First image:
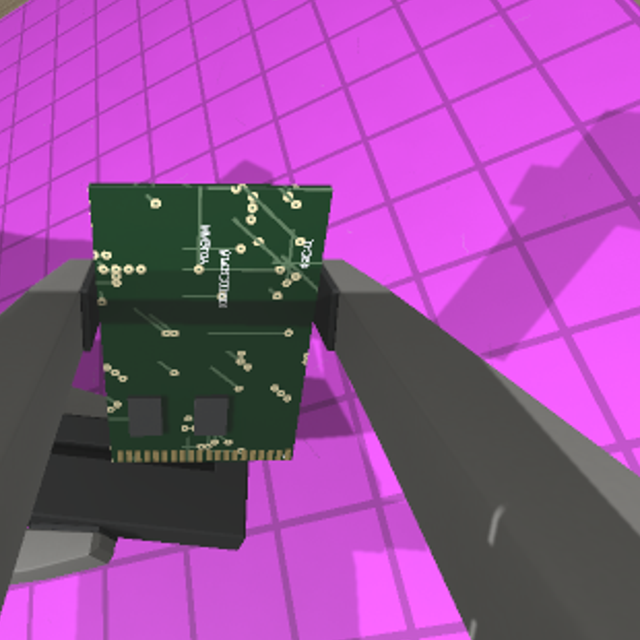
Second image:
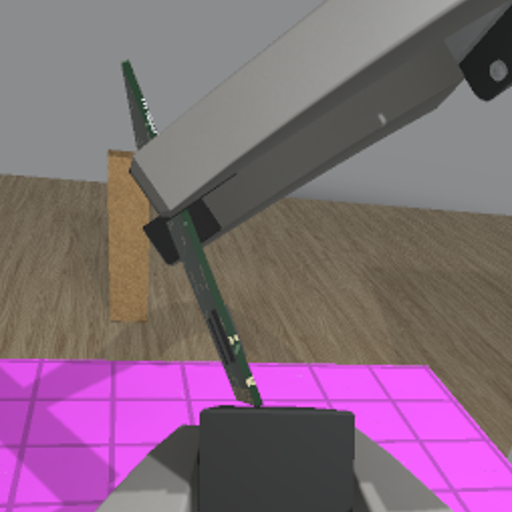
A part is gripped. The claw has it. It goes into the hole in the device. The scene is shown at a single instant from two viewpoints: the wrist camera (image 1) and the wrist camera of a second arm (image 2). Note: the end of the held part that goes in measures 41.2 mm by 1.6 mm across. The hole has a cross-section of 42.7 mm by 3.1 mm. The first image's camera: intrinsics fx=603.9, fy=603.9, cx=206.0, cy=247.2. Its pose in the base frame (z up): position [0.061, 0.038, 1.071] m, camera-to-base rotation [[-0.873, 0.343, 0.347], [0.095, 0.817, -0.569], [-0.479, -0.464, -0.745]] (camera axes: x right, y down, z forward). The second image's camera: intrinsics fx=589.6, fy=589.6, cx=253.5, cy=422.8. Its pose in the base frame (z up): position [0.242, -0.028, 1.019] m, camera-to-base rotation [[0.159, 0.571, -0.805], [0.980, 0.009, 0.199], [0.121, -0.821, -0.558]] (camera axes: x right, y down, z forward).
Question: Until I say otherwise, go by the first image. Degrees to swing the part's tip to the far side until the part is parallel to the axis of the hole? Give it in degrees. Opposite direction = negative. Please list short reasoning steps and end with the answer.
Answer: If it were straight, the part would be seen about 16° from end-on
It's seen about 39° from end-on
Its tail end leans 39 - 16 = 23° to the far side, so its tip points to the near side
So: +23

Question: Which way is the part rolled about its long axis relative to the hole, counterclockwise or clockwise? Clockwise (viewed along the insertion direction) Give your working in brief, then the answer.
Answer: Across its tip, its midline runs from [113, 459] to [290, 458]
Matched to the hole, that would run from [114, 452] to [291, 465]
So it's rolled about 6° counterclockwise
So: counterclockwise

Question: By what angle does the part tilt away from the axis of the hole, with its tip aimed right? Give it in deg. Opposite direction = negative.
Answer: +2

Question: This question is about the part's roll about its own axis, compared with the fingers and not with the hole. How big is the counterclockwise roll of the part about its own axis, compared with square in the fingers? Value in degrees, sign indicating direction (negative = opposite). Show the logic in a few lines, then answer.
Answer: Across its tip, its midline runs from [113, 459] to [290, 458]
Square in the fingers, that would run from [113, 459] to [290, 458]
So it's rolled about 0°
So: 0

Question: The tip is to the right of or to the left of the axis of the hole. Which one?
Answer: right

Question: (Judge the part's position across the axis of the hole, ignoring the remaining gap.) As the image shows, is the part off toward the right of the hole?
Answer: Yes
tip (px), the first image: [202, 459]
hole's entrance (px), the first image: [123, 454]
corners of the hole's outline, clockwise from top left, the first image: [32, 437], [215, 457], [214, 470], [29, 450]
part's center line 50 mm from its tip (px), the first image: [208, 281]
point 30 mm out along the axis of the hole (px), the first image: [115, 407]
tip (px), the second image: [248, 402]
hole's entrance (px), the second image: [251, 407]
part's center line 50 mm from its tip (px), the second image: [167, 196]
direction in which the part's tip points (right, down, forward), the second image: [0.37, 0.92, 0.11]
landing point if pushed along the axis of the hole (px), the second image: [248, 406]
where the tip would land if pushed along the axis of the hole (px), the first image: [202, 460]
